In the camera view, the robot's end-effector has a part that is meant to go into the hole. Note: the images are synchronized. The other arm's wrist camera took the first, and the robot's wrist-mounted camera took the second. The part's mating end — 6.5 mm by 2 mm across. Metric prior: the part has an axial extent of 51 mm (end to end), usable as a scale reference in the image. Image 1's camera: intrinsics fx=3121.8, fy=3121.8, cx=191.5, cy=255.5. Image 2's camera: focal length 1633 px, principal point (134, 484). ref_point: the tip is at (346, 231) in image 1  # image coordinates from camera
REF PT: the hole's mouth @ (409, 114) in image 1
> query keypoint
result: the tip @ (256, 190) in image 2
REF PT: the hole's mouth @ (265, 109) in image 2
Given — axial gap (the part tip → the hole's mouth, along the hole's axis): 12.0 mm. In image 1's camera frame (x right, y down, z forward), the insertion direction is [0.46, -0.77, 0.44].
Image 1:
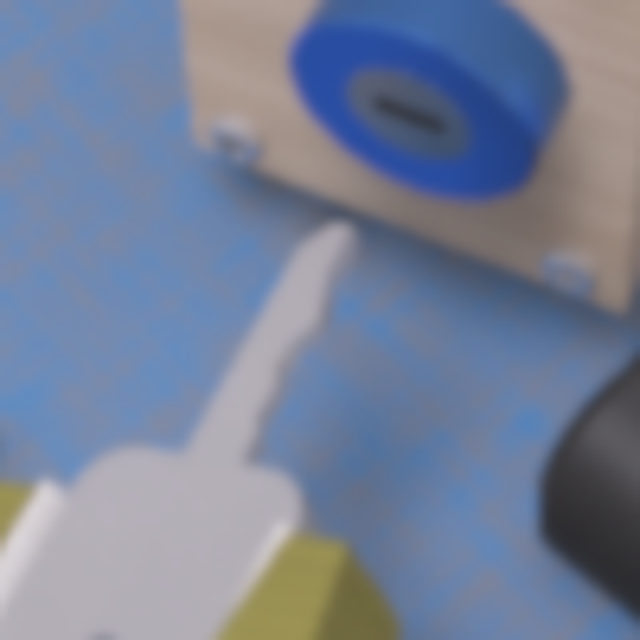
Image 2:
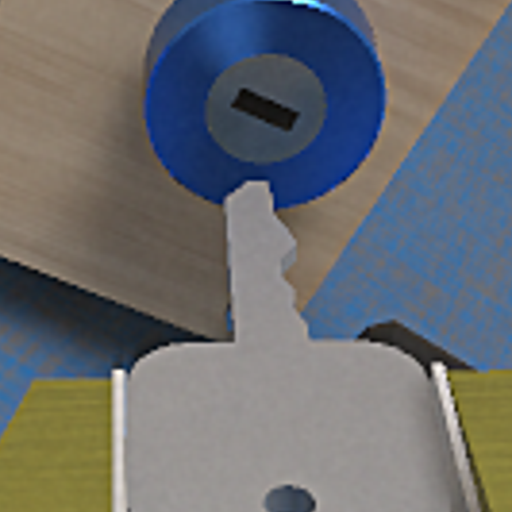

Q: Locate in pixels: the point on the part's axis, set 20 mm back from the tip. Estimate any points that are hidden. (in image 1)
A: (246, 412)
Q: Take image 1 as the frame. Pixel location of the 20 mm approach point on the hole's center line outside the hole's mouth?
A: (310, 286)
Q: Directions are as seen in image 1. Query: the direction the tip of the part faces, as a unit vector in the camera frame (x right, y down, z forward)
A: [0.45, -0.79, 0.42]
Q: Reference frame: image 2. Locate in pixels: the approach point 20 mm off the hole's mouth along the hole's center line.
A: (280, 213)
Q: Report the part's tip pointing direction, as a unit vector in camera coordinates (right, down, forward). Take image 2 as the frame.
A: [0.00, -0.68, 0.73]
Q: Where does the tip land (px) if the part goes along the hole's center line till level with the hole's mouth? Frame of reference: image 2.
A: (249, 129)
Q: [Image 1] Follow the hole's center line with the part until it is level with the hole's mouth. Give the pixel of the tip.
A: (404, 130)
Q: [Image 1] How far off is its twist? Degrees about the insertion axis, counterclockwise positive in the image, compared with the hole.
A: +27
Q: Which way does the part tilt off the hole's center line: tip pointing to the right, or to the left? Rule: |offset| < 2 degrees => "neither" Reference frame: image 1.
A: neither
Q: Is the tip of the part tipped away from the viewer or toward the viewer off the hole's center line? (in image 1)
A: toward
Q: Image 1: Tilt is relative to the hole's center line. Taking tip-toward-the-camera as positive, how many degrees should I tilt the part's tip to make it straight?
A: -2 degrees
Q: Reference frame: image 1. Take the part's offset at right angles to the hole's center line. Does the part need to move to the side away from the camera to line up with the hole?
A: No
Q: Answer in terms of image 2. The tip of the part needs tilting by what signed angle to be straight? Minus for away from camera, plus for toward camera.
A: -2°
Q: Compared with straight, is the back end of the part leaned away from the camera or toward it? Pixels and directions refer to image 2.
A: Away from the camera
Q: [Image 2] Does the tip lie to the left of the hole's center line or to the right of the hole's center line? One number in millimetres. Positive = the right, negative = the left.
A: -2
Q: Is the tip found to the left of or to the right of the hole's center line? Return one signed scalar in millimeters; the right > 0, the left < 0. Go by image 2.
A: -2
